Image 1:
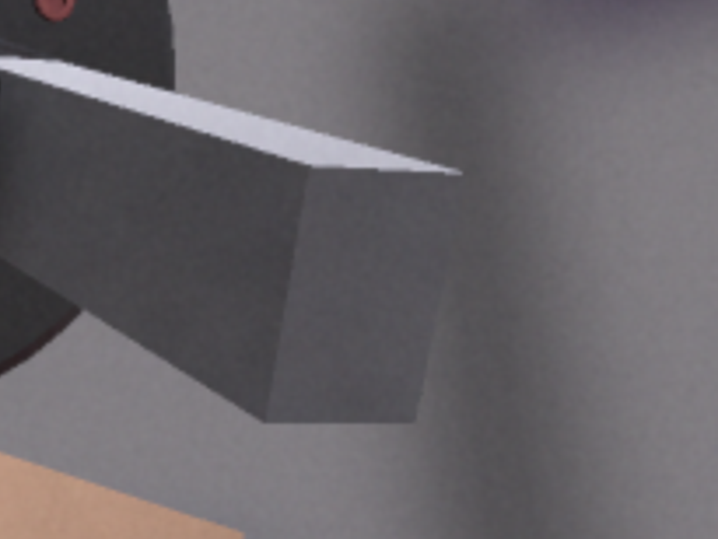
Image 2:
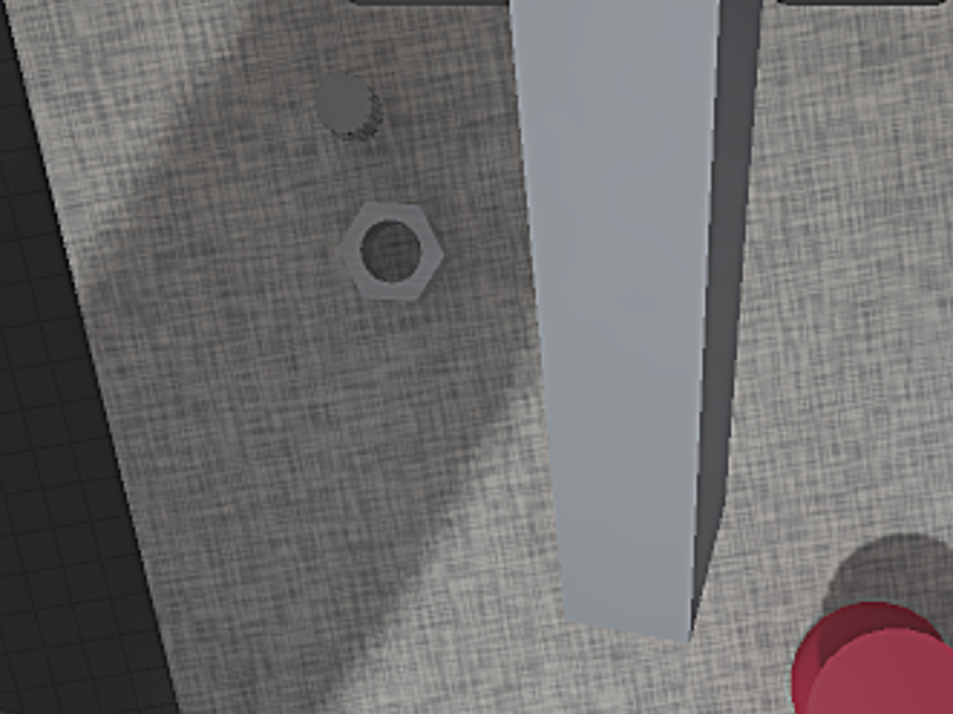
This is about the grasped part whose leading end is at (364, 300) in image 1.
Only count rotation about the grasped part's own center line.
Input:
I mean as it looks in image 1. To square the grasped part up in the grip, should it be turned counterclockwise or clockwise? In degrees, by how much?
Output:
Clockwise, 12.9 degrees
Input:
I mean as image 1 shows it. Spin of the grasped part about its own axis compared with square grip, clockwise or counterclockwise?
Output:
Counterclockwise
